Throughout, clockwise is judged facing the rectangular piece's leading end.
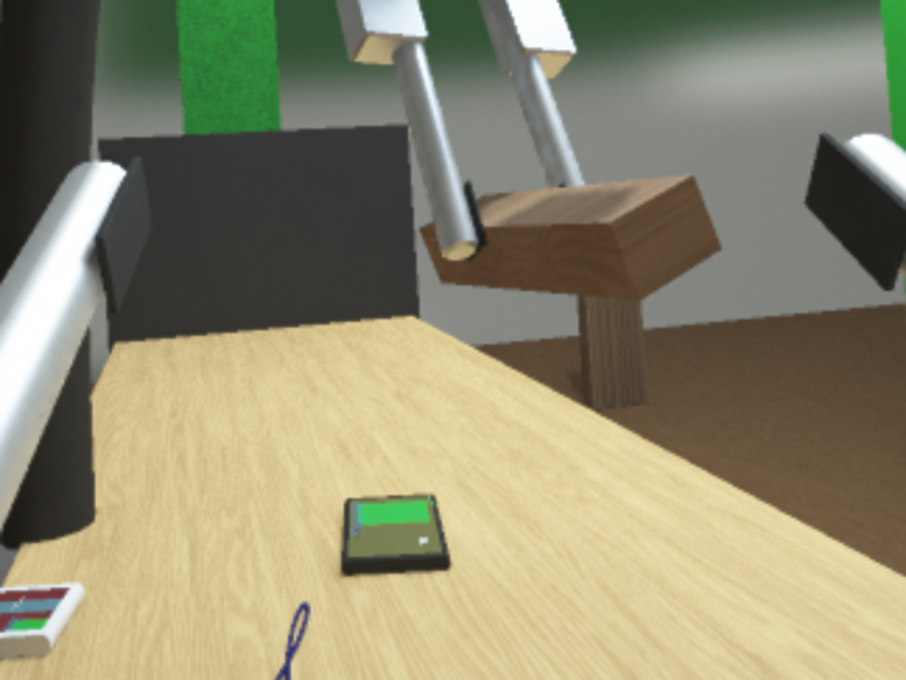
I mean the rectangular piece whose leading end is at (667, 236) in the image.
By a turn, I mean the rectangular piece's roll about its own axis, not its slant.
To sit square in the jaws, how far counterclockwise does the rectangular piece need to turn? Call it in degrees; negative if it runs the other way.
-25
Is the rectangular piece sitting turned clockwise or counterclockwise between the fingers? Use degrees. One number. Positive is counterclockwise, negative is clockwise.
25
